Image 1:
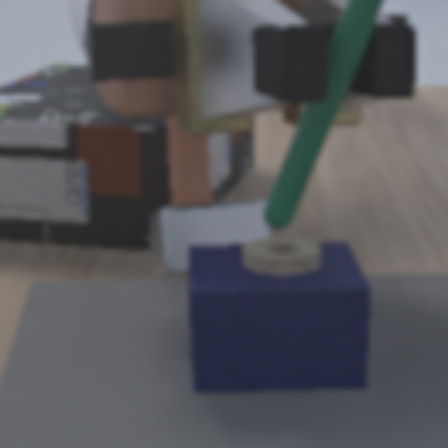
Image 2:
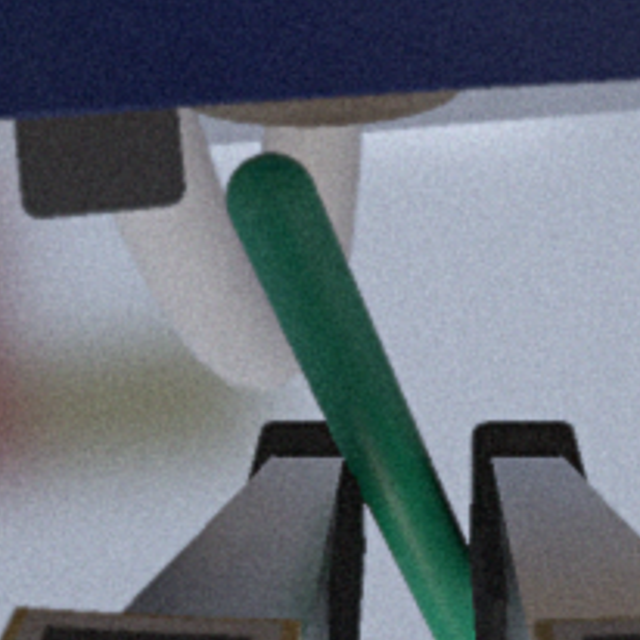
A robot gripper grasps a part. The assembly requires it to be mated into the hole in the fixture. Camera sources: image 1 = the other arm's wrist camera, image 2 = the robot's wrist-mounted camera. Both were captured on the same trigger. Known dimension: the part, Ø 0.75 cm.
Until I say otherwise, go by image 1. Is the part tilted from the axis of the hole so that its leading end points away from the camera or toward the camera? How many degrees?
away, 5.9°
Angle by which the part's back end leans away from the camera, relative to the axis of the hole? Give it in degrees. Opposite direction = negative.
-5.9
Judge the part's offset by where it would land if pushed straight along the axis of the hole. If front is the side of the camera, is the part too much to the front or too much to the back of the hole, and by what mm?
Too much to the front, 13 mm.
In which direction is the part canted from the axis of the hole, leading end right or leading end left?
left
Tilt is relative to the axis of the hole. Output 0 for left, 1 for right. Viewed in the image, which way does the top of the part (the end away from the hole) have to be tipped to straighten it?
0
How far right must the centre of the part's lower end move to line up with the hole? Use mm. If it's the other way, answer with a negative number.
2
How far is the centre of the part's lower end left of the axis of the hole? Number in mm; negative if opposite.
2
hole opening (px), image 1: (281, 248)
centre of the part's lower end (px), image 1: (272, 227)
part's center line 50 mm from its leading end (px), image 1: (352, 33)
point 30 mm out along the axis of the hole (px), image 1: (283, 130)
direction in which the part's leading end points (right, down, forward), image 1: [-0.35, 0.83, 0.43]
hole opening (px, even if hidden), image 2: (318, 85)
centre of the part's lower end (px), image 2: (254, 160)
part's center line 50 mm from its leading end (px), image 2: (437, 564)
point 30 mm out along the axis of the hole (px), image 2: (330, 465)
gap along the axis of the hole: 9 mm
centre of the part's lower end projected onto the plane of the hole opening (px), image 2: (250, 46)
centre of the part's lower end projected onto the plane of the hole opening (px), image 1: (272, 265)
